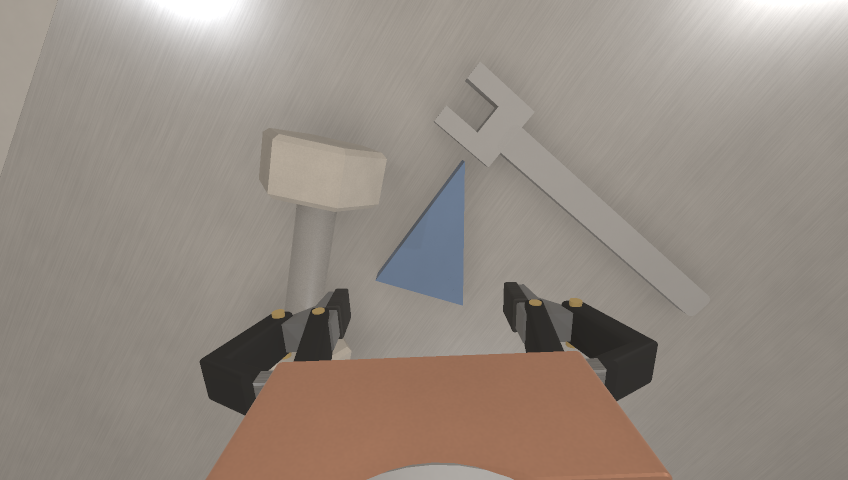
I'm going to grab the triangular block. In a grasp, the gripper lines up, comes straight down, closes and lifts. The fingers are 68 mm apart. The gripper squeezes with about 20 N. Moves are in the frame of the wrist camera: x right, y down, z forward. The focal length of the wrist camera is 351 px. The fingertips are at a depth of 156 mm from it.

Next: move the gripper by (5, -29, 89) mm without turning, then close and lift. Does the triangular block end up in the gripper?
Yes
